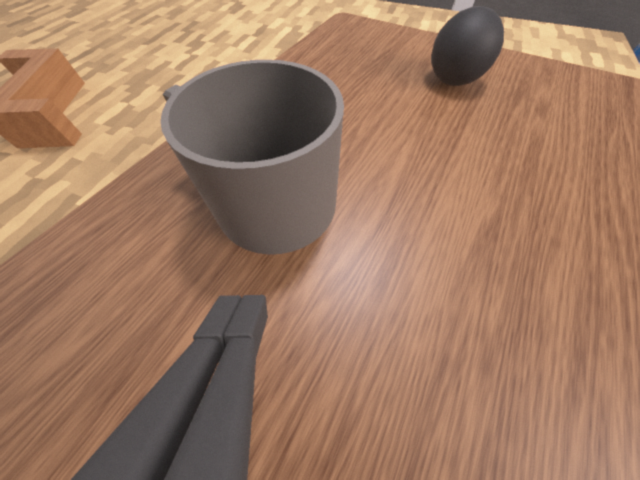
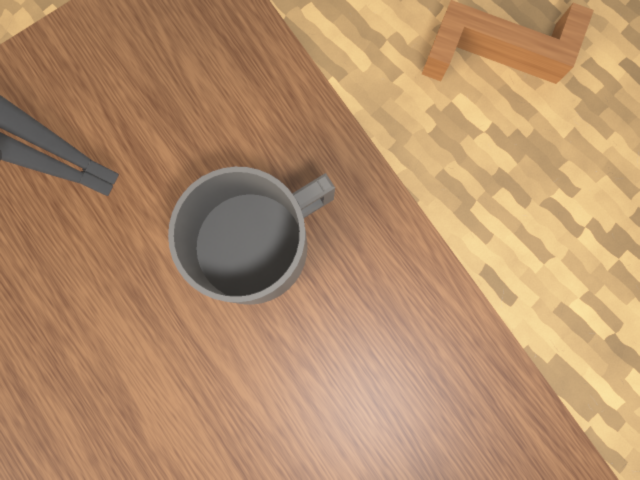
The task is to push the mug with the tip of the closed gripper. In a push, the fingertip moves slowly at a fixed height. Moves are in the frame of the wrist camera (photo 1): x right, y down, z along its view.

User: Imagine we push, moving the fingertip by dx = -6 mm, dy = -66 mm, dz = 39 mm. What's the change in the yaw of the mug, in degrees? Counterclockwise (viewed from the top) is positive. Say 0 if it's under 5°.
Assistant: 0

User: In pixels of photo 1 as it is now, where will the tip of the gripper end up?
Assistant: (254, 158)

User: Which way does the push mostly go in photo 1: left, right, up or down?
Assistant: up

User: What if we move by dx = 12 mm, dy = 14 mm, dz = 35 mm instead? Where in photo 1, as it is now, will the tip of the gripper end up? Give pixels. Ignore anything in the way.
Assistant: (289, 316)
